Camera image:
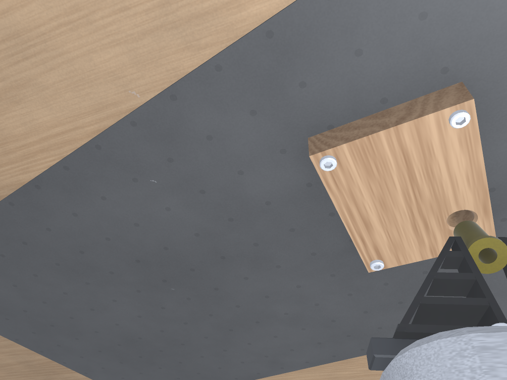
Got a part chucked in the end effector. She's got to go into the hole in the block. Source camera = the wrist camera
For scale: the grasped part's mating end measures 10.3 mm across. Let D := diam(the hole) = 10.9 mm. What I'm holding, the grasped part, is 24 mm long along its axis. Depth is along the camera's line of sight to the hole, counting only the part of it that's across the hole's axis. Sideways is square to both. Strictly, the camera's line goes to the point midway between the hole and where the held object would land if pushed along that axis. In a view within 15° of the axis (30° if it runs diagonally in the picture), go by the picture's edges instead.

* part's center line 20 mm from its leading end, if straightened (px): (484, 272)
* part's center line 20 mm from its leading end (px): (484, 251)
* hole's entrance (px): (461, 220)
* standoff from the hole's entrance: 6.7 mm
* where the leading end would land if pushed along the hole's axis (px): (461, 220)
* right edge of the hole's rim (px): (474, 216)
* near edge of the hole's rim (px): (457, 212)

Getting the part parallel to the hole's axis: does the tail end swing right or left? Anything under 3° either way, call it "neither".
left

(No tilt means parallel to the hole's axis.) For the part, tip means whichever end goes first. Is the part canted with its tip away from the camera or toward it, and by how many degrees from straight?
Tip away from the camera, 27.5°

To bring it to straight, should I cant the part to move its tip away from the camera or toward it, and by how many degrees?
Tip toward the camera, 27.5°
